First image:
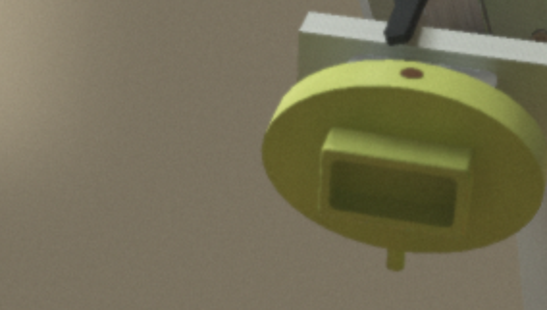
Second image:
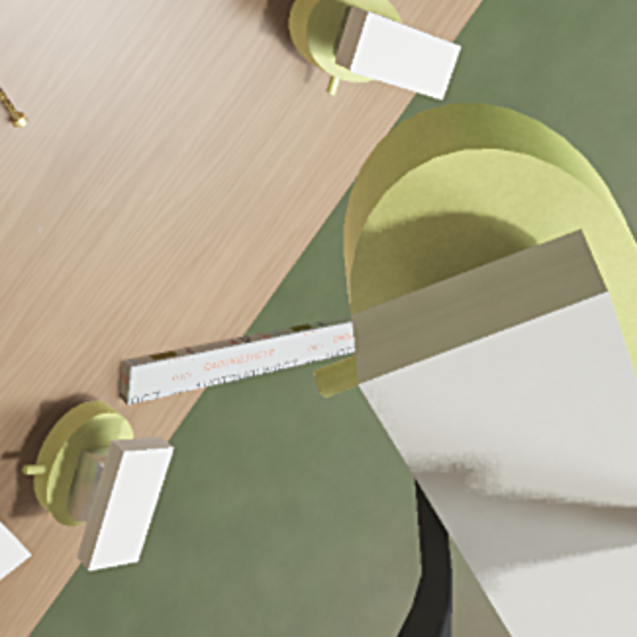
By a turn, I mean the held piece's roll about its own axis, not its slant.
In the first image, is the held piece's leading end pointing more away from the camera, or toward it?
Toward
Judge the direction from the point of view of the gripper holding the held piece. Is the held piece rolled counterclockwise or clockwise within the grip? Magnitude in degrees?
Counterclockwise, 19°
